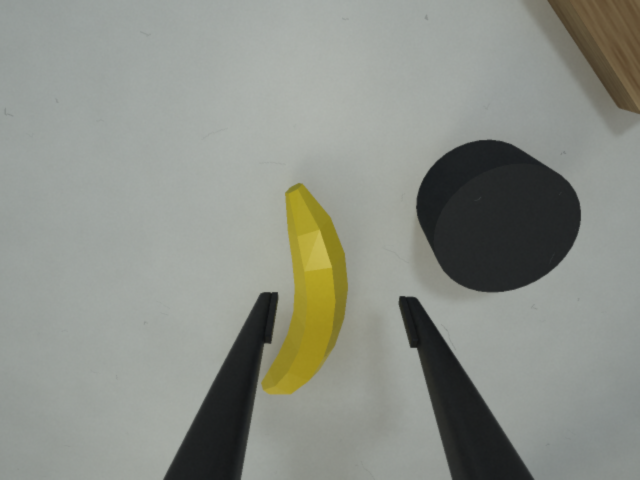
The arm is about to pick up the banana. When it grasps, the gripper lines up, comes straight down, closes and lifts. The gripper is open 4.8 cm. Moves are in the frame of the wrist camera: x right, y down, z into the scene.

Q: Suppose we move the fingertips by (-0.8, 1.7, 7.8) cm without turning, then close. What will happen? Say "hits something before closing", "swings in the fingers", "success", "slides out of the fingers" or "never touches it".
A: success
